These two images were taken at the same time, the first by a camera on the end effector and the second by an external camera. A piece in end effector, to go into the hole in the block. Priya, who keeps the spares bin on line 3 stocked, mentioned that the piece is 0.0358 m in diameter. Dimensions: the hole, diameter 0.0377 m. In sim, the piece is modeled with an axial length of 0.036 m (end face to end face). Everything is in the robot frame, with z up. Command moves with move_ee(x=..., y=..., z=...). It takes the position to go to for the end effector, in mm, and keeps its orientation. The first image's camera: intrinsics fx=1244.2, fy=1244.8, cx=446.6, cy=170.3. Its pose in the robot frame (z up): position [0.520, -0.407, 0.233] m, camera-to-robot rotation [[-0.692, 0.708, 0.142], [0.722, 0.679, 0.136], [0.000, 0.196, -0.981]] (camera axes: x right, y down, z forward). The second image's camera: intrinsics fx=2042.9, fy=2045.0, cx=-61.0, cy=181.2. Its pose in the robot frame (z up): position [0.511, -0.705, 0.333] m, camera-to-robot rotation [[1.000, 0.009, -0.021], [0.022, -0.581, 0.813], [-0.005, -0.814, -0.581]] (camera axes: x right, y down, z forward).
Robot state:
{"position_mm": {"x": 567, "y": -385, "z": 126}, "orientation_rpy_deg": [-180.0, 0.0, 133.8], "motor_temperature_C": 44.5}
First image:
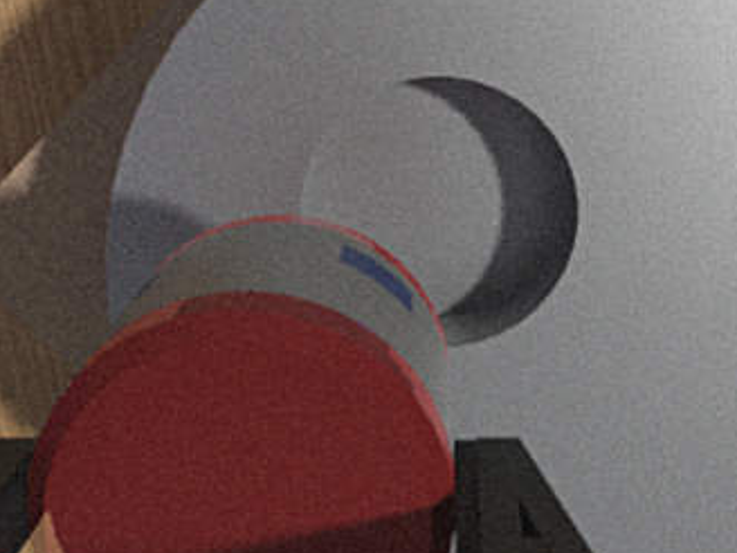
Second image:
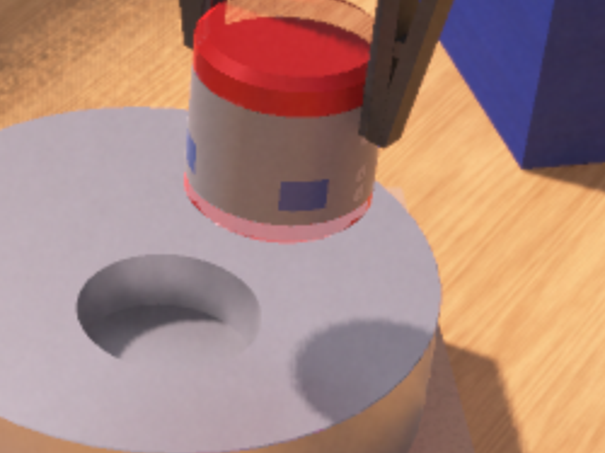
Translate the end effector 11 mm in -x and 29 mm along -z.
move_ee(x=556, y=-385, z=97)

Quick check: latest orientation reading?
[-180.0, 0.0, 133.8]

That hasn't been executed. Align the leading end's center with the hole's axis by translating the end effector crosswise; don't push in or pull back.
move_ee(x=549, y=-379, z=126)
